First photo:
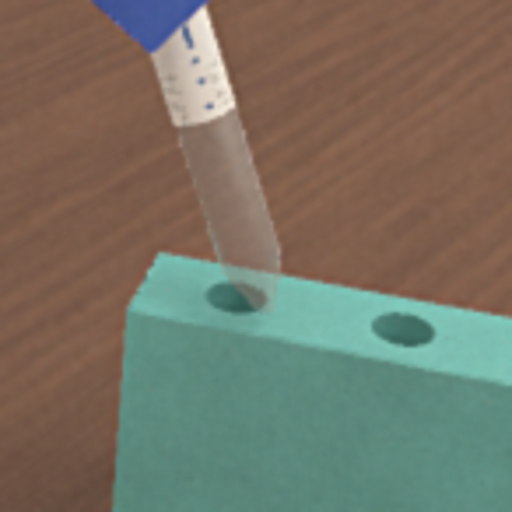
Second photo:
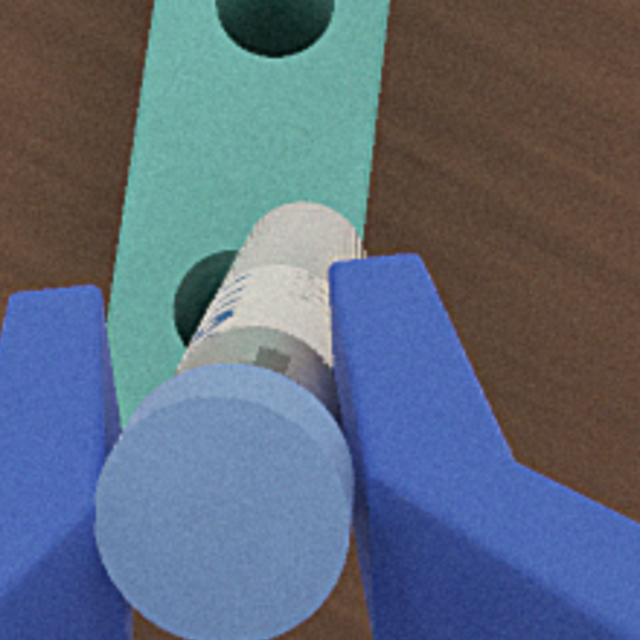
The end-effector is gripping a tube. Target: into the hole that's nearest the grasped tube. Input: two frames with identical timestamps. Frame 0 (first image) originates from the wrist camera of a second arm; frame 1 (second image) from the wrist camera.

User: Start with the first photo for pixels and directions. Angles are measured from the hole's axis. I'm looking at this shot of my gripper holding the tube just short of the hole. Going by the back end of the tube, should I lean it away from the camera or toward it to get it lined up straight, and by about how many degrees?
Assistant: Toward the camera, 6.2°

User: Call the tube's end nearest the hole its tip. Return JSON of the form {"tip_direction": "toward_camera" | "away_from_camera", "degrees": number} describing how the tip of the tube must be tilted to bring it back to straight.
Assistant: {"tip_direction": "away_from_camera", "degrees": 6.2}

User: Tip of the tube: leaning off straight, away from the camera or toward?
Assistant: Toward

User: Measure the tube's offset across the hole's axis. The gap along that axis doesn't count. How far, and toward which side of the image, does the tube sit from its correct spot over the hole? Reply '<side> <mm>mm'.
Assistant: right 5.8mm

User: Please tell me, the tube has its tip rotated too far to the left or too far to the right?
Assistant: Too far to the right.

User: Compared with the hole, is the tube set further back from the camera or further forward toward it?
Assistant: Further forward

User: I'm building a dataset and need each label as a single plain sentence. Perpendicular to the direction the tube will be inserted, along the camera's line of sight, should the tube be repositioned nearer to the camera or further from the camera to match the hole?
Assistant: It should be repositioned further from the camera.
